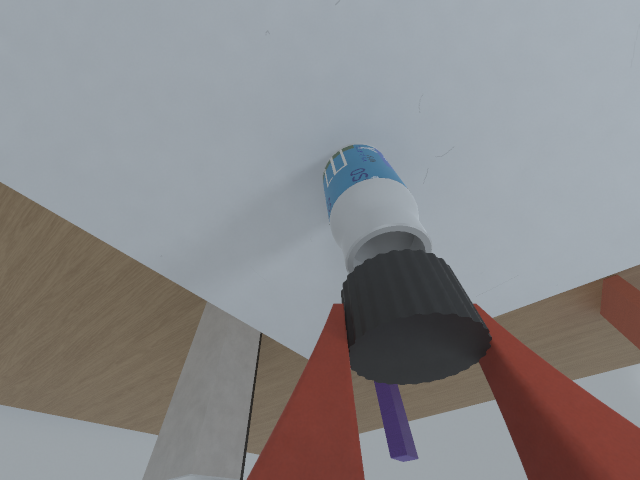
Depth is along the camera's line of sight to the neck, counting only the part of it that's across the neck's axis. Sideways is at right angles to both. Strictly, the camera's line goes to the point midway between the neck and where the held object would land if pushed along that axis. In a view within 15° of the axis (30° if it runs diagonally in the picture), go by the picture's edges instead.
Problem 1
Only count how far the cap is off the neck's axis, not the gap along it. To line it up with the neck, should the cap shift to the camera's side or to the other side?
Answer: the camera's side

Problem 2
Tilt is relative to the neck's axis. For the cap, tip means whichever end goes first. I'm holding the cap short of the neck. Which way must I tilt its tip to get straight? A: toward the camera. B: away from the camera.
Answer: A

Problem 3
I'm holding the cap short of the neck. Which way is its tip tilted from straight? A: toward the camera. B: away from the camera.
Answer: B

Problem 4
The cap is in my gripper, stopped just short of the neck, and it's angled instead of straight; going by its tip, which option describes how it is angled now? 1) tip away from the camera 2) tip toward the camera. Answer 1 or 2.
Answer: 1

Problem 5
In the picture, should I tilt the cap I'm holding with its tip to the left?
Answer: Yes

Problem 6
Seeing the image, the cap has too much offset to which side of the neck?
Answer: The left

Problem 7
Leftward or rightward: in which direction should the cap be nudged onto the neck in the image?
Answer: Rightward

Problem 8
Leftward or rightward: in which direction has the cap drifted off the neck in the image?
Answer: Leftward
